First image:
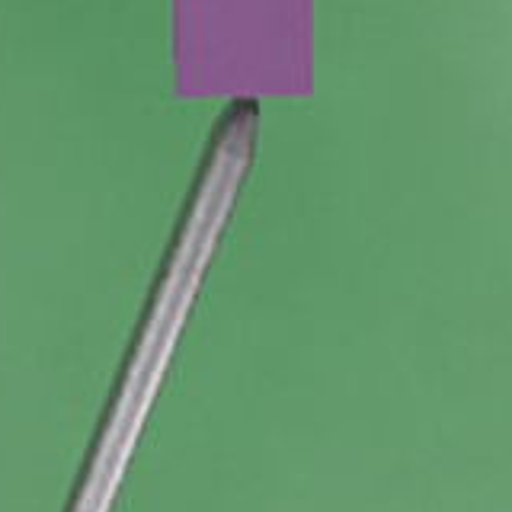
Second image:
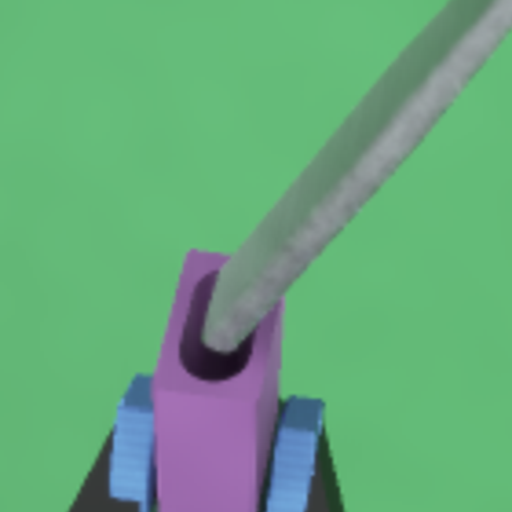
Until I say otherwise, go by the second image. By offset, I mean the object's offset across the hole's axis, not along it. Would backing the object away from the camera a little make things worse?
No

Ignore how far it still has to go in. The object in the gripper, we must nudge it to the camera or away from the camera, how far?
Away from the camera, 2 mm.

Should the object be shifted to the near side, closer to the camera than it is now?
No

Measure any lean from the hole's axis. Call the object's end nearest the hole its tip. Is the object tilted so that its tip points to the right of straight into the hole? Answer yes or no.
no

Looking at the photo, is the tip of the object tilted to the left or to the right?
To the left.

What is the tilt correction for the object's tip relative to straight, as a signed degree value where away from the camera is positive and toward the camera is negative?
-5°

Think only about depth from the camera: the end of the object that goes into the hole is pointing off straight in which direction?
Away from the camera

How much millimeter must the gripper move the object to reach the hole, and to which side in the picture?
1 mm to the right

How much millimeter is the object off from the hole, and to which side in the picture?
1 mm to the left

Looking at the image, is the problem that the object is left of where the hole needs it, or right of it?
It's left of it.
